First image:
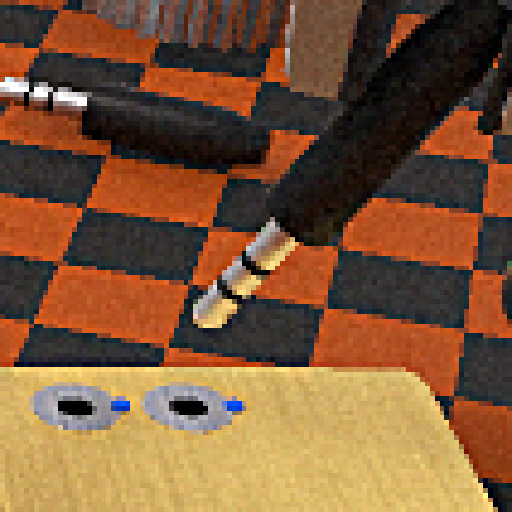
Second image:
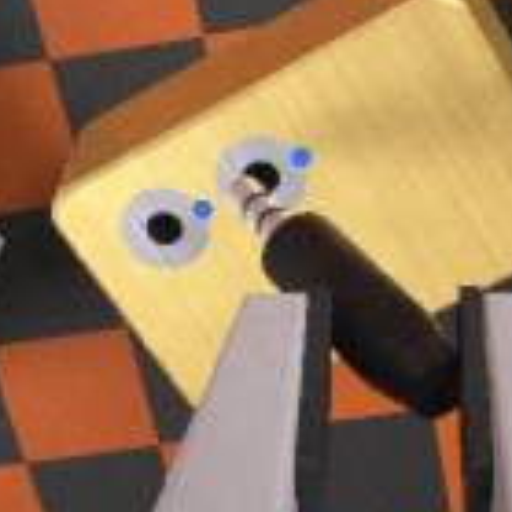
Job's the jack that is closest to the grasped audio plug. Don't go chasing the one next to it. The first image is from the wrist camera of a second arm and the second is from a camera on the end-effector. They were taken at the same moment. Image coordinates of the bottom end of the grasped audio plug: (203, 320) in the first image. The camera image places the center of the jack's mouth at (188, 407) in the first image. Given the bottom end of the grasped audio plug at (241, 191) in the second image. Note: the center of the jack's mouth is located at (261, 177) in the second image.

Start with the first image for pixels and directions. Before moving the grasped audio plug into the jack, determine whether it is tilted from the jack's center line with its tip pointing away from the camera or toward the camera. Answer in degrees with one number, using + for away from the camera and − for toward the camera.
5

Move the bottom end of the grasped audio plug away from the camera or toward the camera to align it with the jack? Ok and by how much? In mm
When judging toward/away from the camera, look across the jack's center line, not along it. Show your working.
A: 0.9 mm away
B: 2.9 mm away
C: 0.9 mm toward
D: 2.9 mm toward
The first image: tip at (203, 320), jack at (188, 407)
The second image: tip at (241, 191), jack at (261, 177)
Let g be the gap along the axis, d the offset away from the first image's camera, and s the offset to the right in the first image
s ≈ -0.7 mm
In the first image it looks 8.7 mm out along the axis: 0.87 g + 0.49 d = 8.7
In the second image it looks 1.6 mm out along the axis: 0.45 g - 0.83 d - 0.33 s = 1.6
Solving: g = 8.4 mm, d = 2.9 mm
Answer: D

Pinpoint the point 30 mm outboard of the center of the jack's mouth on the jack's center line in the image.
(260, 122)

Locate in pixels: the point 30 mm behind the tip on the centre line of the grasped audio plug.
(420, 84)

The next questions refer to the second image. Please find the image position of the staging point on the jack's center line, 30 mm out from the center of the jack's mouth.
(237, 332)

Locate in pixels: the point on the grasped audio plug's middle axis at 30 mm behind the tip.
(381, 333)

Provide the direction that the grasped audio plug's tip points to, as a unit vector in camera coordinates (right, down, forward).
[-0.46, -0.43, 0.77]

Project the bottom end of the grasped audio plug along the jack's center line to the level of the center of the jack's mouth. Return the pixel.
(247, 154)

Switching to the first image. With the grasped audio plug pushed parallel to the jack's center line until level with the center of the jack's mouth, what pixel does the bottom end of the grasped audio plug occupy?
(184, 393)

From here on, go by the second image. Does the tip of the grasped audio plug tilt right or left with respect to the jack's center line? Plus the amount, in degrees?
Left, 27 degrees

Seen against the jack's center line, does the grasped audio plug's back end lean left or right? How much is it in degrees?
Right, 27 degrees
